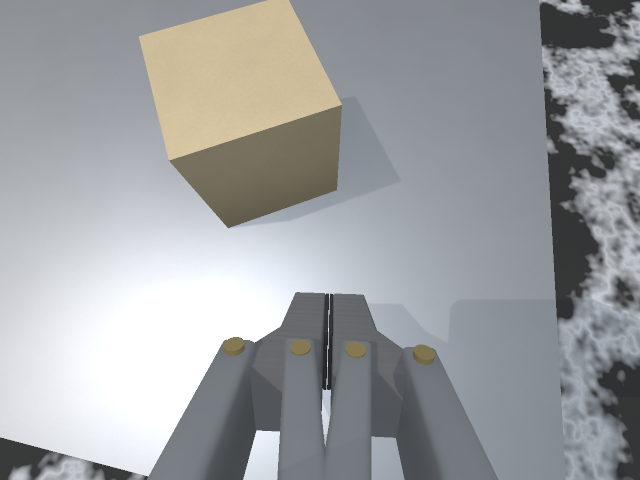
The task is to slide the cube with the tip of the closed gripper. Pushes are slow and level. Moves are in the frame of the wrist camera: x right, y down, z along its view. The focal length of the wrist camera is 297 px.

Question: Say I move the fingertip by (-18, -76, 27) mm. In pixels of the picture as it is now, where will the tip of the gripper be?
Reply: (283, 118)

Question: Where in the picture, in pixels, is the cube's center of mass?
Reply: (253, 125)

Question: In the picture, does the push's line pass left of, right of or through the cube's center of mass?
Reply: Right of it

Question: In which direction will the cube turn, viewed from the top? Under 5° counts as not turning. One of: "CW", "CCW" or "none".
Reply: CCW
